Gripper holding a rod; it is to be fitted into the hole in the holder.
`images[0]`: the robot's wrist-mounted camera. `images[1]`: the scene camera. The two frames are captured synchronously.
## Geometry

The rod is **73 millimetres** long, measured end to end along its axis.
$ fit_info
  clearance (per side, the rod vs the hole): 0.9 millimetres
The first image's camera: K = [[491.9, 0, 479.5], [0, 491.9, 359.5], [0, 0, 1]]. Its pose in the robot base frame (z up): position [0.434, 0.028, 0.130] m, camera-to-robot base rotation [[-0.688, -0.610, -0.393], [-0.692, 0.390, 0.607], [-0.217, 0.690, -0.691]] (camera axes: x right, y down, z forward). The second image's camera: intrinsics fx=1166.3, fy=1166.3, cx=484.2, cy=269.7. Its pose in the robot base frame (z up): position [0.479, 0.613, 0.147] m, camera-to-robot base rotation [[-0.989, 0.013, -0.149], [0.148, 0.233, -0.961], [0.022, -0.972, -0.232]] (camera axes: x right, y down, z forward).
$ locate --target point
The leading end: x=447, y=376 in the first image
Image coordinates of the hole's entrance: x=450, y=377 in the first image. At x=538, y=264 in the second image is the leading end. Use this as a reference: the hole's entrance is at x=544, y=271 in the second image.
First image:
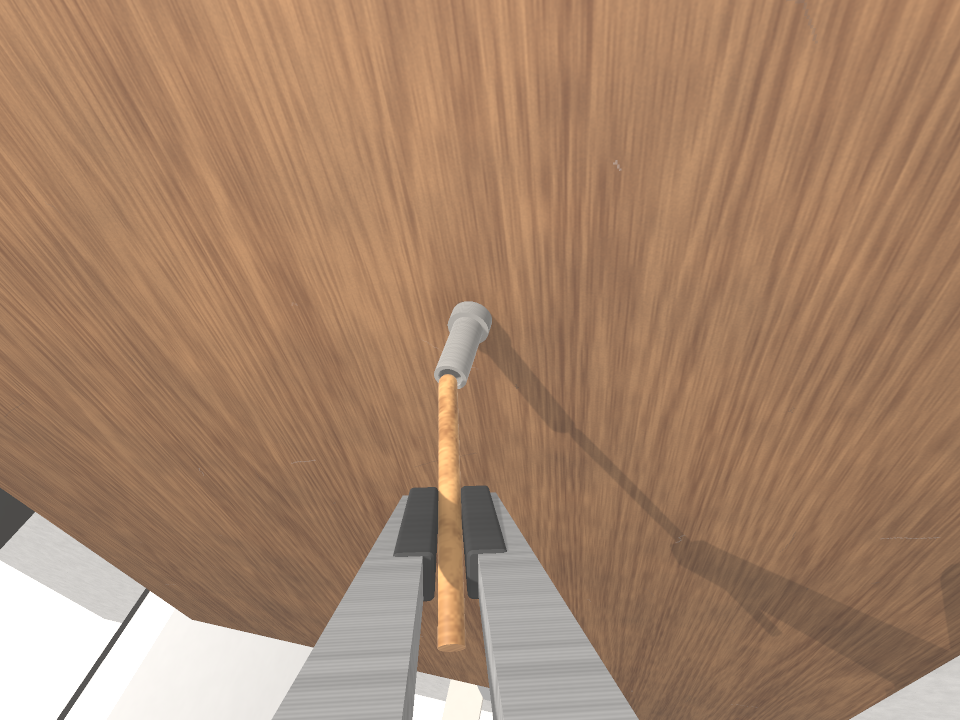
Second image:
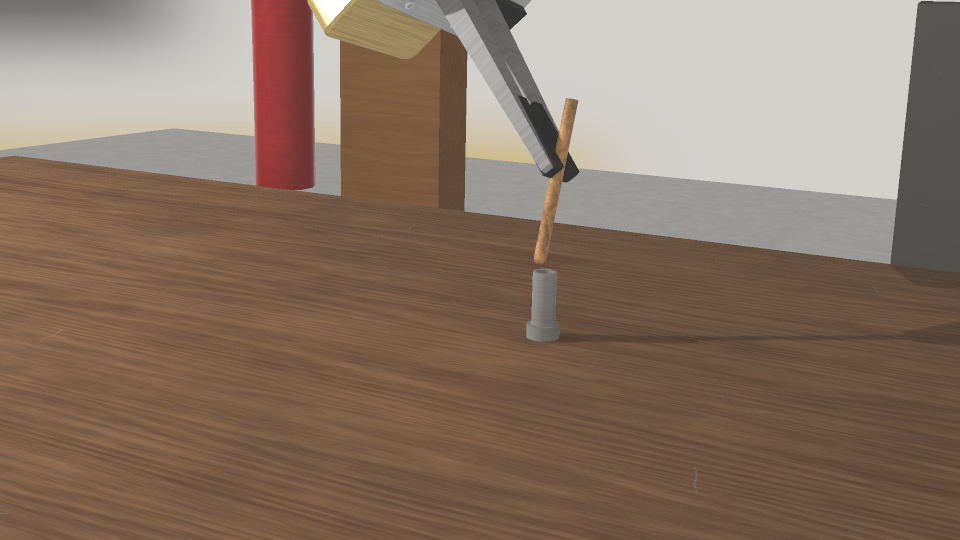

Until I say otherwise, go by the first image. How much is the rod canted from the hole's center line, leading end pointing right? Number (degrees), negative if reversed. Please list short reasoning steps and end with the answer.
Leading end at x=447, y=376
50 mm back along its center line: x=450, y=536
If it were straight, that would be at x=391, y=530
The difference has a component of 57.2 px right
At about 4.31 px/mm, that's 57.2 / 4.31 = 13.3 mm
Its tail end leans asin(13.3 / 50) = 15° that way, so its leading end points left
Final answer: -15
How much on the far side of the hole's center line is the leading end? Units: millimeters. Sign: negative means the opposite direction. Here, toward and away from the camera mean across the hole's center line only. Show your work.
The first image: leading end at x=447, y=376, hole at x=450, y=377
The second image: leading end at x=538, y=264, hole at x=544, y=271
Let g be the gap along the axis, d the offset away from the first image's camera, and s the offset to the right in the first image
s ≈ -0.8 mm
In the first image it looks -0.1 mm out along the axis: 0.76 g + 0.65 d = -0.1
In the second image it looks 3.0 mm out along the axis: 0.97 g - 0.17 d + 0.15 s = 3.0
Solving: g = 2.6 mm, d = -3.2 mm
Final answer: -3.2
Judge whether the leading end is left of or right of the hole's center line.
Left
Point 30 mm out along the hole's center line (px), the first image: x=421, y=457
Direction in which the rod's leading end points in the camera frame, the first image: [-0.06, -0.72, 0.69]
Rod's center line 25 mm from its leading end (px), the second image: x=550, y=207
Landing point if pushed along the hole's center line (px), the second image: x=538, y=270
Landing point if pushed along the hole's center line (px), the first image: x=450, y=370
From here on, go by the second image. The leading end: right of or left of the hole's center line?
Left
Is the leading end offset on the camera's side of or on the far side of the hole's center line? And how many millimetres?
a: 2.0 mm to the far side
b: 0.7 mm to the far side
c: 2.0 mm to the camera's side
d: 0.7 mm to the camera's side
a
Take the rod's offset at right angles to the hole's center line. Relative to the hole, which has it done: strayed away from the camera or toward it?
away
